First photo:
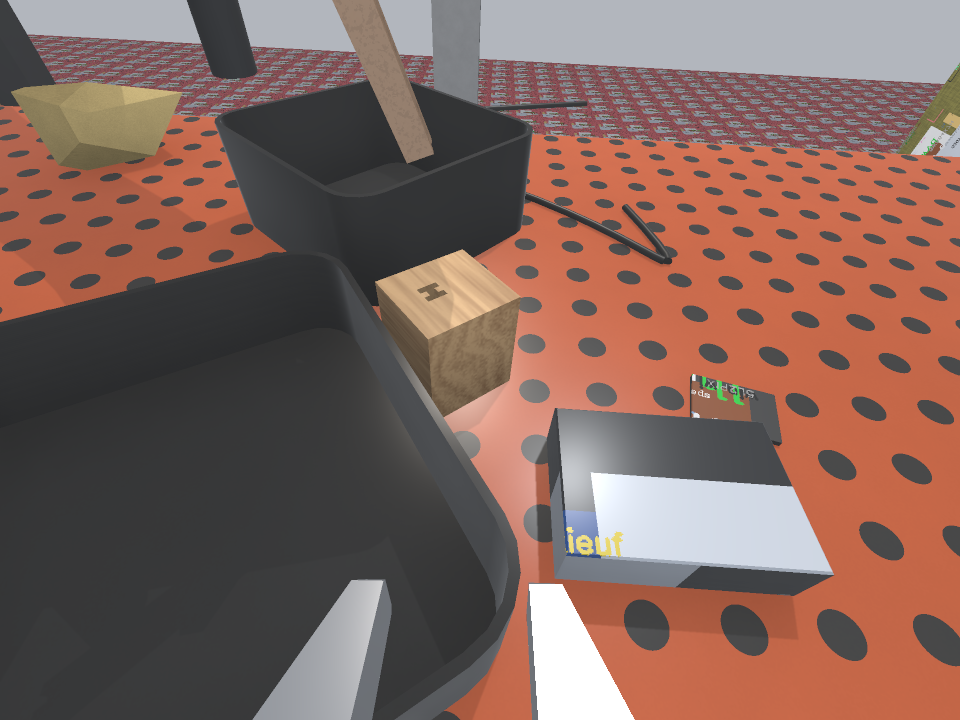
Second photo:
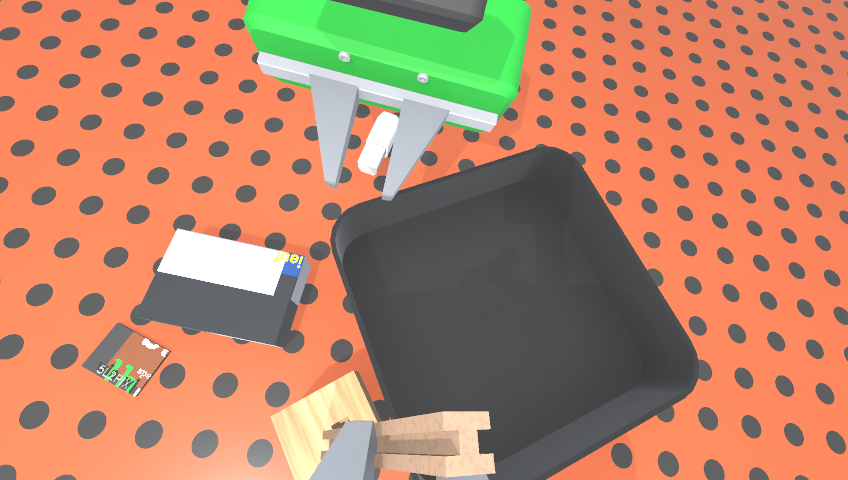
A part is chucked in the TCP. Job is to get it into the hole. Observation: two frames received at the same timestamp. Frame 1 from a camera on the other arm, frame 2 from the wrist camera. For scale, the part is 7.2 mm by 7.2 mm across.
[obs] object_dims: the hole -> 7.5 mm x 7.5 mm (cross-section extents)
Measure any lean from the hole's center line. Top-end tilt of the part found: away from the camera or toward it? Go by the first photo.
The top end is tilted 9.2° toward the camera.
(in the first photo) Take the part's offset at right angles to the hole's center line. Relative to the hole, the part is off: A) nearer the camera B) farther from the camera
A
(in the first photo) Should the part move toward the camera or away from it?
away
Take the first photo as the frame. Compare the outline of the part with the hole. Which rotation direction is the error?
Clockwise
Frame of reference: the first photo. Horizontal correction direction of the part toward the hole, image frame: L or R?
R
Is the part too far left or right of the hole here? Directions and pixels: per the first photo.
left
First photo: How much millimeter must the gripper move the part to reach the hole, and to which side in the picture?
1.3 mm to the right
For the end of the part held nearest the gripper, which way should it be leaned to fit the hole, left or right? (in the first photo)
right
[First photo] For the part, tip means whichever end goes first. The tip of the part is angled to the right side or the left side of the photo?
It is angled to the right side.
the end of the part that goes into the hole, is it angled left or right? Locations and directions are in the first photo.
right
